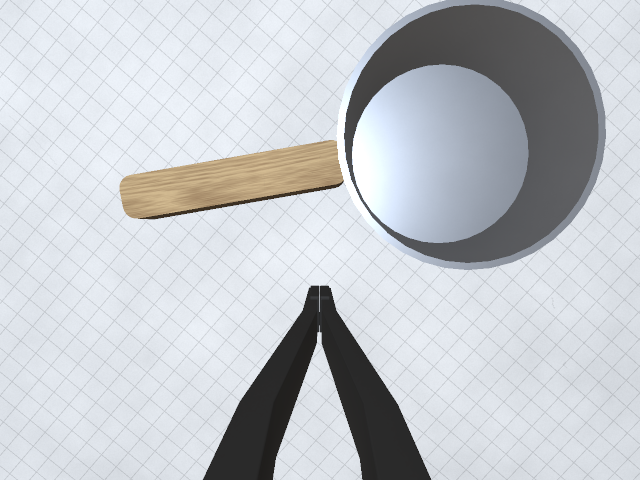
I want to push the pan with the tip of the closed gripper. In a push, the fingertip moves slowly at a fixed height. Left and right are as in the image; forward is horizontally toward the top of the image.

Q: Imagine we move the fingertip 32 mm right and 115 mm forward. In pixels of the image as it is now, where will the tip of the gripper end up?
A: (376, 102)

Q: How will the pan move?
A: It slides, and turns clockwise by about 40° (seen from above).
